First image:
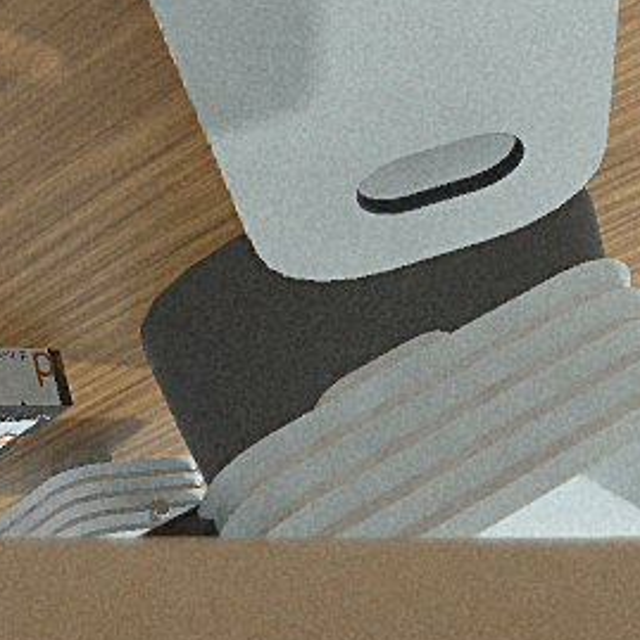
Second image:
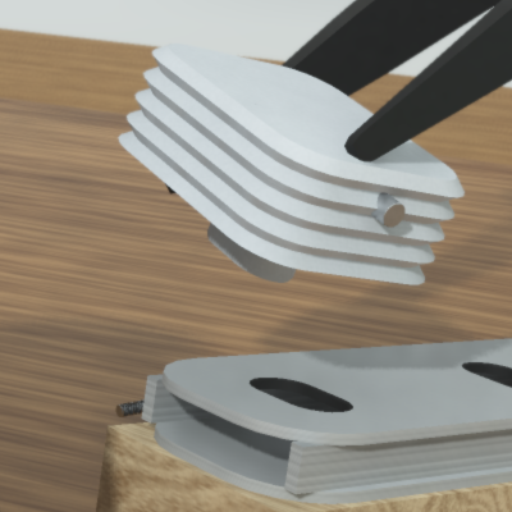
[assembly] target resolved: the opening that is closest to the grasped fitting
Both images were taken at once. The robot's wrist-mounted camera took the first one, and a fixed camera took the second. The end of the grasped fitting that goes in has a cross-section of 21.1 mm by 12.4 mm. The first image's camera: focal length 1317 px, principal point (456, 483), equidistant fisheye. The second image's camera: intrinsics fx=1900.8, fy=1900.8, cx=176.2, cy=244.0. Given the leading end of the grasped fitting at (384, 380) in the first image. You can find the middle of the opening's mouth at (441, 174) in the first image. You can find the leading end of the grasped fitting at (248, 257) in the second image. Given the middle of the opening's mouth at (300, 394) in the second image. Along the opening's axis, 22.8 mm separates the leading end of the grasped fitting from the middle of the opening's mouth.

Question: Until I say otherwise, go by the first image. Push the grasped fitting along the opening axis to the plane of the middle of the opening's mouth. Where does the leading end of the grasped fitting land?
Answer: (334, 226)

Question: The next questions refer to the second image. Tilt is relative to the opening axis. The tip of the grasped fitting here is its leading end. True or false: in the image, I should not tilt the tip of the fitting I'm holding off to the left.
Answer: True

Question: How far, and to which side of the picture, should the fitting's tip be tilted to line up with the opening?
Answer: 14° to the right

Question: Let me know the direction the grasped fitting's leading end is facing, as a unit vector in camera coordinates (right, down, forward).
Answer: [-0.36, 0.88, 0.30]

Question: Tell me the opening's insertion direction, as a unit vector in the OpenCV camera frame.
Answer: [-0.14, 0.97, 0.18]

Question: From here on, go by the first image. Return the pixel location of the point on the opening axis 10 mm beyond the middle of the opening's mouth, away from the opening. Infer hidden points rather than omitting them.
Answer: (465, 239)

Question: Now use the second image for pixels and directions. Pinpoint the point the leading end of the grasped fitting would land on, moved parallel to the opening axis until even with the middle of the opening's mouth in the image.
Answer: (230, 373)

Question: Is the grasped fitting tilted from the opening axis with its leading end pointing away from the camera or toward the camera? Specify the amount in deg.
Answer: Away, 7°

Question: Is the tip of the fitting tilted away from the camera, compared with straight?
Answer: Yes

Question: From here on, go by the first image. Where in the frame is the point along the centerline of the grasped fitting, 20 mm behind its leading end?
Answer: (470, 506)

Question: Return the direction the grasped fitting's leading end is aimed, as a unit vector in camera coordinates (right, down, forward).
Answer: [-0.53, -0.77, 0.37]

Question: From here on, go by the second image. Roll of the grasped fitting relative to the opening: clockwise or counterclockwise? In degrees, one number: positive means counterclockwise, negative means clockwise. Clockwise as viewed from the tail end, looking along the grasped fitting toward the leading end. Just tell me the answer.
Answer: -3

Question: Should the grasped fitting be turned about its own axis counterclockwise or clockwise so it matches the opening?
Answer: Counterclockwise

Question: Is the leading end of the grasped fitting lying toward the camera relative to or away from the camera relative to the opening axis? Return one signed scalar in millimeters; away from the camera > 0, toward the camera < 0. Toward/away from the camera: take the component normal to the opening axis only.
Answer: 7.5

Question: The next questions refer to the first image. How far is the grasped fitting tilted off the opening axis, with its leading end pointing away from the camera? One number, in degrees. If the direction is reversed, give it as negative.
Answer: 5

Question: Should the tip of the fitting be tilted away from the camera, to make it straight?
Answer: No

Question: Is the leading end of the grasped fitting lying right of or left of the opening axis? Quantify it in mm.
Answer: Left, 15.1 mm
